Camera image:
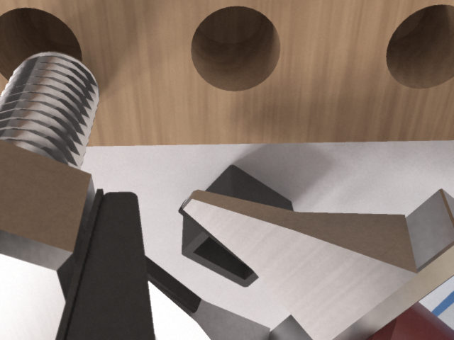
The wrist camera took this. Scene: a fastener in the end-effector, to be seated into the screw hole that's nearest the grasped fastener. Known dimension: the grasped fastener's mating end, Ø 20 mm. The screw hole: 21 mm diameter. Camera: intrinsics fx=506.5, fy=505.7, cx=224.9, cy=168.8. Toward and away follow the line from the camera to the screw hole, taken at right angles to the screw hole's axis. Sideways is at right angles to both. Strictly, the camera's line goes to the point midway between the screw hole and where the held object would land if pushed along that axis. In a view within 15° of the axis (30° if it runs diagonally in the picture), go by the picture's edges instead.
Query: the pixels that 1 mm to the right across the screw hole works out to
4.7
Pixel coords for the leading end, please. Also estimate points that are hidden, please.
(58, 88)
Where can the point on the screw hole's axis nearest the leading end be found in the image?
(31, 58)
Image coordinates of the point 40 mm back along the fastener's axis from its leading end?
(11, 201)
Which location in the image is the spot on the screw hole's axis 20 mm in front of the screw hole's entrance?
(8, 92)
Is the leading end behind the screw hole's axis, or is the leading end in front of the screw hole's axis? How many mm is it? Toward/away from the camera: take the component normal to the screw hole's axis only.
behind, 3.3 mm
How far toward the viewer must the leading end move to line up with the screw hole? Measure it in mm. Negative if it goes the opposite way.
3.3
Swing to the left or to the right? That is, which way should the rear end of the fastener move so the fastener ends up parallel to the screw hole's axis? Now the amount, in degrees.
left, 3°
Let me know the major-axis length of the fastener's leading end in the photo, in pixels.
82 px
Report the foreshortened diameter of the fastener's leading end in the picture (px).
65 px
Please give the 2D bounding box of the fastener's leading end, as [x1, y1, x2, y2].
[17, 52, 97, 120]
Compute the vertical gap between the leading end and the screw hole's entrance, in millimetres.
3.3 mm
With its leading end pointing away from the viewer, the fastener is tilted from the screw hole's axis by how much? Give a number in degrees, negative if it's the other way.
-1
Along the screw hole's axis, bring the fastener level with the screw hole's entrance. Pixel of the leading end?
(61, 81)
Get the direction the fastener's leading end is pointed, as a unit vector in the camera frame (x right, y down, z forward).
[-0.06, -0.62, 0.79]
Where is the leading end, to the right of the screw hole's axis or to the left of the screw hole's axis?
right
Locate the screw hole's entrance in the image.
(35, 52)
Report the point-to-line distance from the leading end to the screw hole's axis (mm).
8.7 mm
